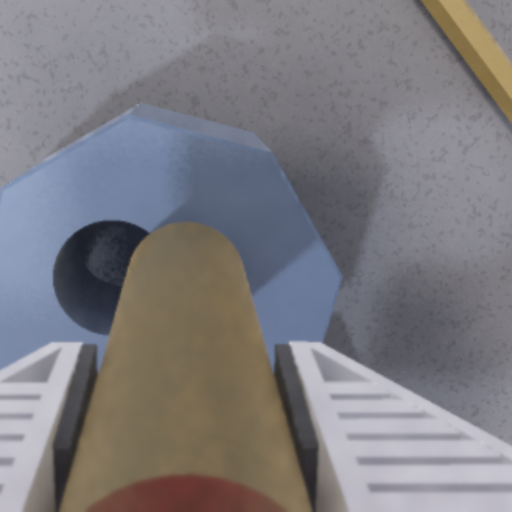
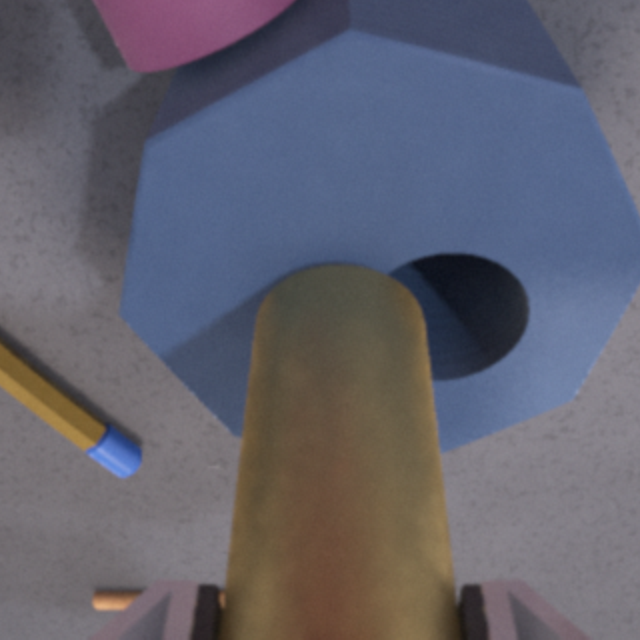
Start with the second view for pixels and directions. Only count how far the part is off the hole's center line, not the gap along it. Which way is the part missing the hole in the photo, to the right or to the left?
It's missing it to the left.

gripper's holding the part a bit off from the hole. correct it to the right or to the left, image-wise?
to the right
